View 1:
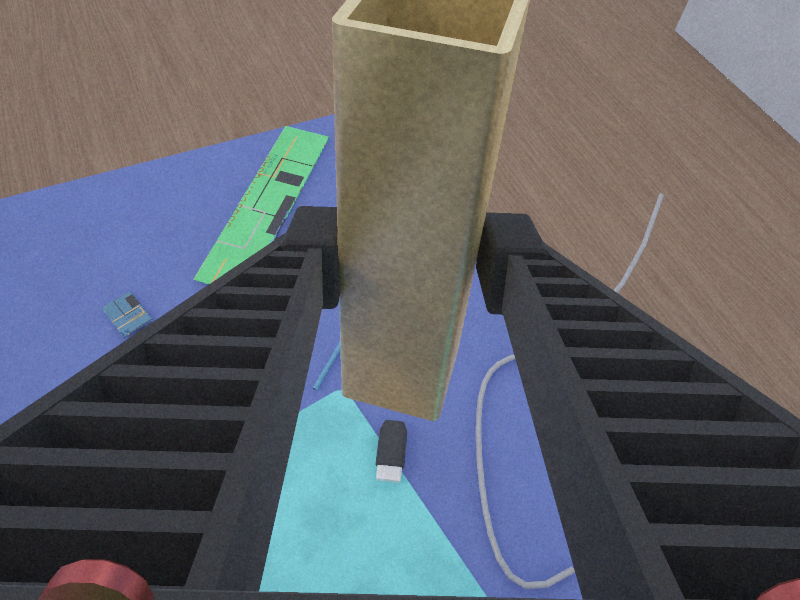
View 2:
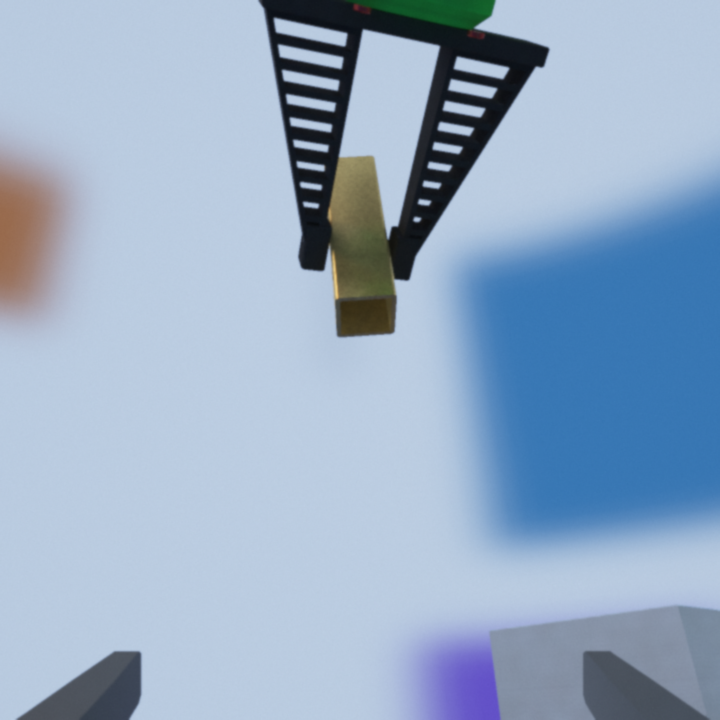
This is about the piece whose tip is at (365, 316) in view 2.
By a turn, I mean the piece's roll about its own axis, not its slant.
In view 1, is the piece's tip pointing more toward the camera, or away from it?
Away
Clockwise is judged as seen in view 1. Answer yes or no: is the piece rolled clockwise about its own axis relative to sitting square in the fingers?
Yes
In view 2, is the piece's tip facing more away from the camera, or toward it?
Toward
